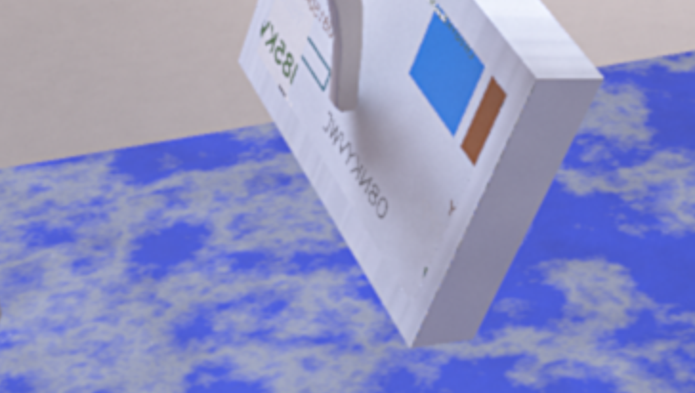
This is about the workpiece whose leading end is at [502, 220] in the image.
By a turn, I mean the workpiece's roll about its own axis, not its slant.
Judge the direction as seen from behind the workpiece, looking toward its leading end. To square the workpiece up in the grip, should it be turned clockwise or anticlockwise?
clockwise
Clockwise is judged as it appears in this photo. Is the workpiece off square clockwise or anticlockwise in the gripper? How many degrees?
clockwise, 15°
